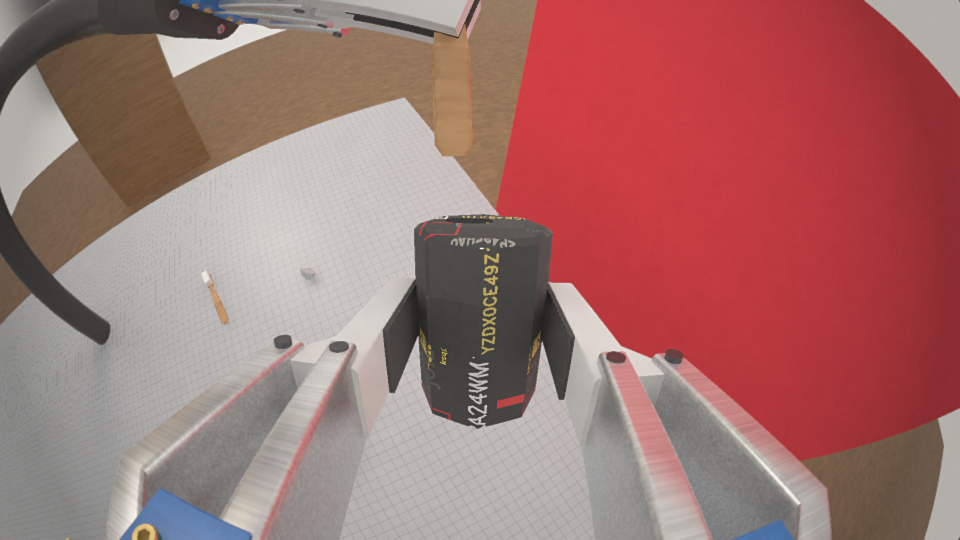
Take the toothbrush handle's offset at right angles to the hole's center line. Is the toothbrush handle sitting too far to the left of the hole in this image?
Yes

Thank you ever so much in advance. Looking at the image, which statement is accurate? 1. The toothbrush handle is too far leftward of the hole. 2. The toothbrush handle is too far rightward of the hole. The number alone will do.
1

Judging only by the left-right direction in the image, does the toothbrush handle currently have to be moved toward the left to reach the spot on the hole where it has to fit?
No

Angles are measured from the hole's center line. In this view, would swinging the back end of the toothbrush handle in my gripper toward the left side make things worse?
Yes
